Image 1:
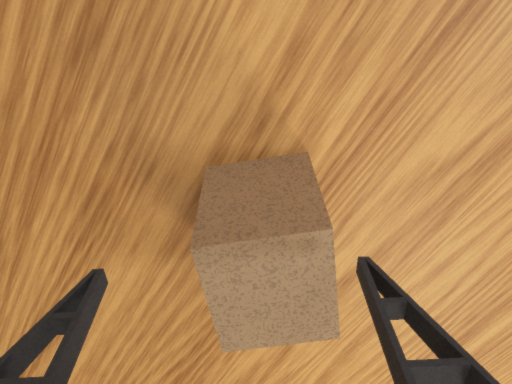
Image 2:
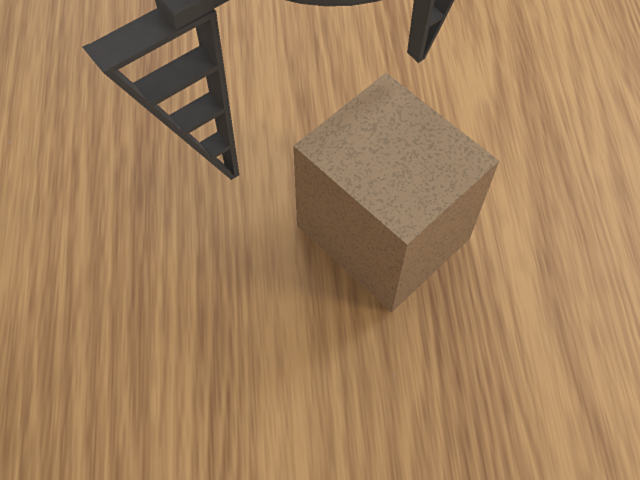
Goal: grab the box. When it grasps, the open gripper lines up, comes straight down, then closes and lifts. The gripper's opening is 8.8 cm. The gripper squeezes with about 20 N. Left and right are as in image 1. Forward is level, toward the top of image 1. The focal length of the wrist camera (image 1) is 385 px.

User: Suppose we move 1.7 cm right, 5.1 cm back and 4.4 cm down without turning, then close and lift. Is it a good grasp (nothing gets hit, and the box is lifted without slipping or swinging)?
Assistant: Yes
